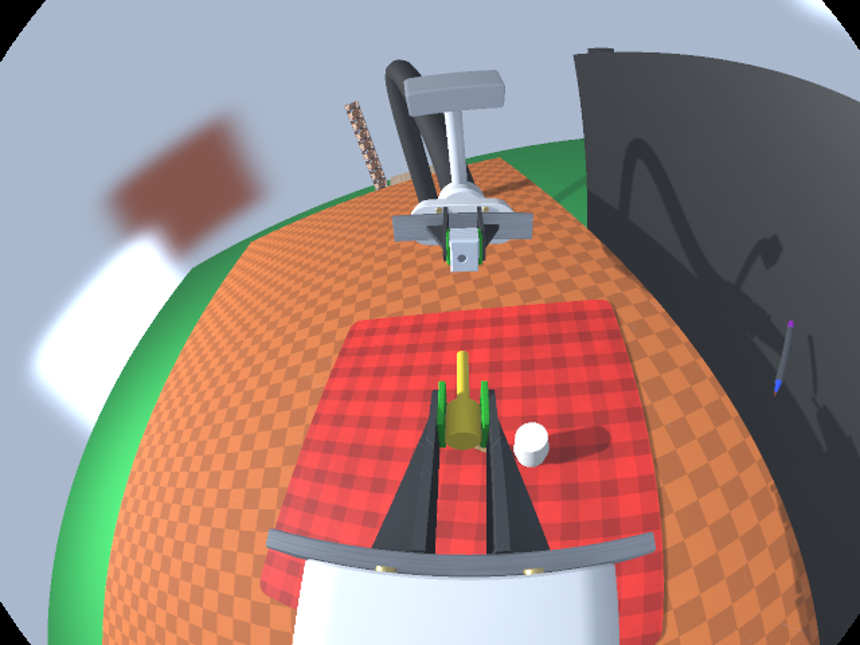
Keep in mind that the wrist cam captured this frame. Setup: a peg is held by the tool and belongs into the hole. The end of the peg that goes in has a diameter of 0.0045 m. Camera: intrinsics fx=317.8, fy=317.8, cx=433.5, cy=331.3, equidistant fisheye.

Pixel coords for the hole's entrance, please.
(462, 258)
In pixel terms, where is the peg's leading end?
(462, 354)
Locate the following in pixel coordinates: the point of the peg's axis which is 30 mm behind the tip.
(463, 417)
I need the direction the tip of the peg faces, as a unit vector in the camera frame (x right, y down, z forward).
[0.06, -0.63, 0.78]
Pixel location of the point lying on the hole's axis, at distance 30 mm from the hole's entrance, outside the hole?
(462, 290)
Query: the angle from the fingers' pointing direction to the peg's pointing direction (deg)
5.2°
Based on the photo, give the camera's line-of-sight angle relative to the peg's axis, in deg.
43.1°
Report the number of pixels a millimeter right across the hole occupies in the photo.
1.8
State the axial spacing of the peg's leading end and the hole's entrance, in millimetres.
70.1 mm
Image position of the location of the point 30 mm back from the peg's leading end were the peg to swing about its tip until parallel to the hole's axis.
(462, 421)
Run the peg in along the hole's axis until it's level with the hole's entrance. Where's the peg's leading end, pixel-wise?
(461, 261)
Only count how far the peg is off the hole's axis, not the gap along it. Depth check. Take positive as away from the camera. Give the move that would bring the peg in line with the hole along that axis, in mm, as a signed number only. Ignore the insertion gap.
-1.6
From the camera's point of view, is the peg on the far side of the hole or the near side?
The far side
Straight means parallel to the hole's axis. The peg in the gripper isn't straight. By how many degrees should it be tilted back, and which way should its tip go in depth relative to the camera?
5.2°, tip toward the camera
